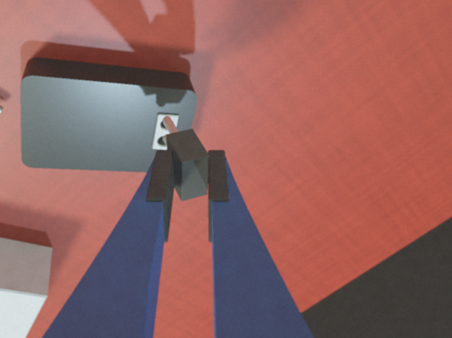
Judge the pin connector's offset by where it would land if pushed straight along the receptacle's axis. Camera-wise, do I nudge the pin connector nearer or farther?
farther

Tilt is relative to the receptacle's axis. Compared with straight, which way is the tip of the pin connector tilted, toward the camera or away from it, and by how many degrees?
Toward the camera, 6°

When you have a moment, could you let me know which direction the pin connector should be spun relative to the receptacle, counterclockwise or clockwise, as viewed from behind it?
Clockwise

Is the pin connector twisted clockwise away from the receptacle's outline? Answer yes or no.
No

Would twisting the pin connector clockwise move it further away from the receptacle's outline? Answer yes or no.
No

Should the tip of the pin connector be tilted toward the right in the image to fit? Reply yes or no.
yes
